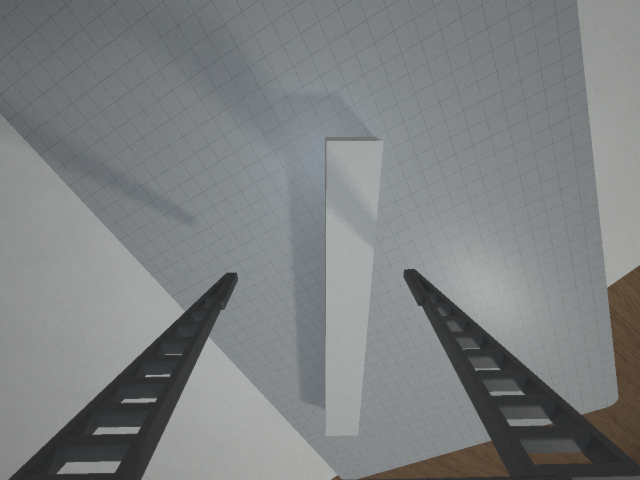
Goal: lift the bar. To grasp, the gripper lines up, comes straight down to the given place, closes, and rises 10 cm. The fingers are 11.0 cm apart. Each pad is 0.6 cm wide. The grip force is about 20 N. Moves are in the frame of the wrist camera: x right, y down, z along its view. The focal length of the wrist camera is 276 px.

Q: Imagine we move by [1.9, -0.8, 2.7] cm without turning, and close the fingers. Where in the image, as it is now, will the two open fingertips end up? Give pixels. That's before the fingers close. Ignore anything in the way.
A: [273, 260] and [417, 257]

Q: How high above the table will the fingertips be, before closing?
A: 0.5 cm

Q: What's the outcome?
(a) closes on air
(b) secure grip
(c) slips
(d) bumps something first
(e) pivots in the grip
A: b

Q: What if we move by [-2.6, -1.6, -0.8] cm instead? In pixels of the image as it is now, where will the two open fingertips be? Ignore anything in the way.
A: [193, 253] and [366, 249]
